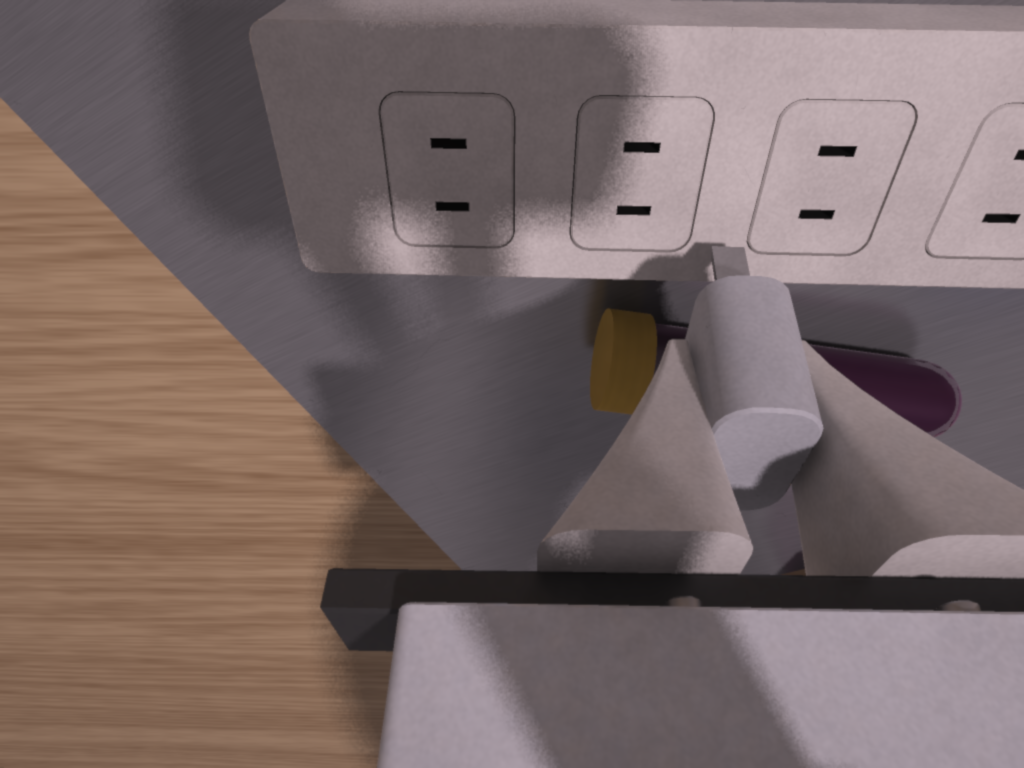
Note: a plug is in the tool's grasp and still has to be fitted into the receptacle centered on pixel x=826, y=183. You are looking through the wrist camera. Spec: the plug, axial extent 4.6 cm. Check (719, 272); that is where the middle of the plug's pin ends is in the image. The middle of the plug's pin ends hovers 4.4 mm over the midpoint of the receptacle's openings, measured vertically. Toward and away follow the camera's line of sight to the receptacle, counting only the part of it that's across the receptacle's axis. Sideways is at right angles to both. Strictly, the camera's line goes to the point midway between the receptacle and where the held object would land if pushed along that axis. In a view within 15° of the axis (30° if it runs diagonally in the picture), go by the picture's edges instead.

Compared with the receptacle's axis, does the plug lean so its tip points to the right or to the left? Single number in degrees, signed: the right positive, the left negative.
9.3
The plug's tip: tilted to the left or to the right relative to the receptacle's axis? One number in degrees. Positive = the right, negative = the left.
9.3
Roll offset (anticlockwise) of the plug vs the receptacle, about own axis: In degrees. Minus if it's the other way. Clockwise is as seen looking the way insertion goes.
1.0
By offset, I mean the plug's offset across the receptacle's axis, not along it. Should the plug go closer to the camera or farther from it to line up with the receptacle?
Closer
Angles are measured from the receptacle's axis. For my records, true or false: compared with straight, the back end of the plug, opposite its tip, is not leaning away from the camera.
False
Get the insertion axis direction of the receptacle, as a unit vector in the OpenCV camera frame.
[0.03, -0.65, 0.76]
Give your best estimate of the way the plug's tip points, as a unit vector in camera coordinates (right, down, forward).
[0.08, -0.78, 0.62]
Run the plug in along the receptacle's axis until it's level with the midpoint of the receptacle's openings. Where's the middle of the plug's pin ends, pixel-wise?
(715, 261)
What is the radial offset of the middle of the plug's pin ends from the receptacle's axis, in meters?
0.0249 m
